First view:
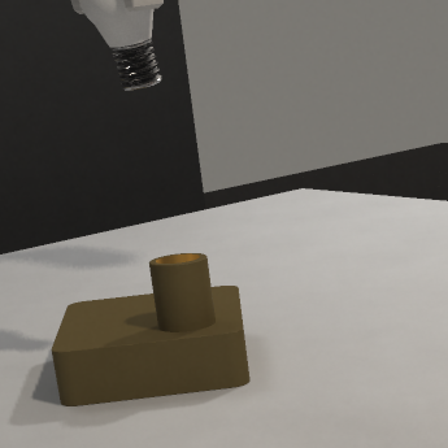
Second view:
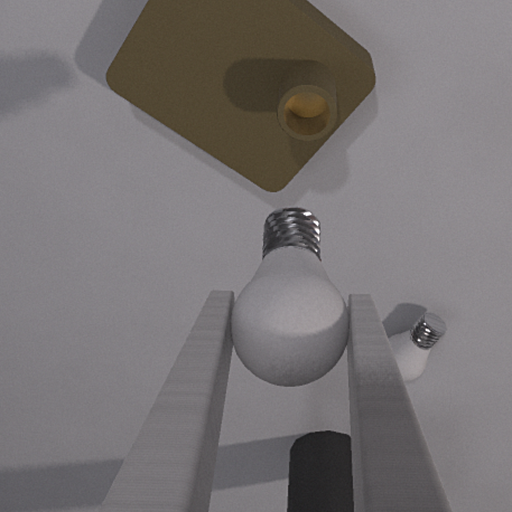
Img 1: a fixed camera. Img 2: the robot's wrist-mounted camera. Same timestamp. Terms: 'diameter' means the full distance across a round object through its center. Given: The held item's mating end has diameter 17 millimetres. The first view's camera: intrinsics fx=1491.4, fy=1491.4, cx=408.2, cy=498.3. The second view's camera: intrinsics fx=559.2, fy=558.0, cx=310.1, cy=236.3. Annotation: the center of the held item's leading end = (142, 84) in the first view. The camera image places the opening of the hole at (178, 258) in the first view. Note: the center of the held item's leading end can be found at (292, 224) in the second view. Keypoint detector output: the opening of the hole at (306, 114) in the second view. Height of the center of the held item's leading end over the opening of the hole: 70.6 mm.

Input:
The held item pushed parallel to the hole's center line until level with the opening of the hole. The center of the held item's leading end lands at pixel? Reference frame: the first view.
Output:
(167, 259)
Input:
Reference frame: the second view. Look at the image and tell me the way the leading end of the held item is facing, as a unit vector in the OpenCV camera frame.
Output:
[-0.01, -0.73, 0.69]
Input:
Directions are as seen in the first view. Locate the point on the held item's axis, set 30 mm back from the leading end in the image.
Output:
(121, 7)
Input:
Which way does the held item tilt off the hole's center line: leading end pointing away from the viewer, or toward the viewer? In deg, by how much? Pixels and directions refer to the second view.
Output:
toward, 10°
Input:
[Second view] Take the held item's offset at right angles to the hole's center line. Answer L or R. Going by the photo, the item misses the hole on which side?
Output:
L
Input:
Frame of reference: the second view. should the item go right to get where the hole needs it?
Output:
yes
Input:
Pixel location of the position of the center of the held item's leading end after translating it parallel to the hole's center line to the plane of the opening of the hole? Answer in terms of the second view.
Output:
(298, 121)
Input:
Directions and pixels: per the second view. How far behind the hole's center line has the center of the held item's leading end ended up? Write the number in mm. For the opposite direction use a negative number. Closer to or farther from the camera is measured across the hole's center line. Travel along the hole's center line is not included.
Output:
3
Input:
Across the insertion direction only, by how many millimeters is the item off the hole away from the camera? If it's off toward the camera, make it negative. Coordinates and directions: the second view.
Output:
+3 mm
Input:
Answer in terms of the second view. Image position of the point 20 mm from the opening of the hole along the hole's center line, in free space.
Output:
(306, 137)
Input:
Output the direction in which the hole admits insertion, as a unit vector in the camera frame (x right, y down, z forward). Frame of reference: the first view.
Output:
[0.08, 0.93, 0.35]
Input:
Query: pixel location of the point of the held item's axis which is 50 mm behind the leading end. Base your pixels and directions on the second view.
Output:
(289, 374)
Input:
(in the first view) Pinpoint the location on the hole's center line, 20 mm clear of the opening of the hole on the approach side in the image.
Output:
(171, 210)
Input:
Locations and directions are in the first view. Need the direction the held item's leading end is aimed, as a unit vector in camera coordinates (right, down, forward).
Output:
[0.18, 0.86, 0.47]
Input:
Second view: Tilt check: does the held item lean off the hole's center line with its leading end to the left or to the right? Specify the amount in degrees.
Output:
left, 2°
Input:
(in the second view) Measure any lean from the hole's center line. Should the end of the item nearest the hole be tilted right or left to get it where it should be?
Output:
right
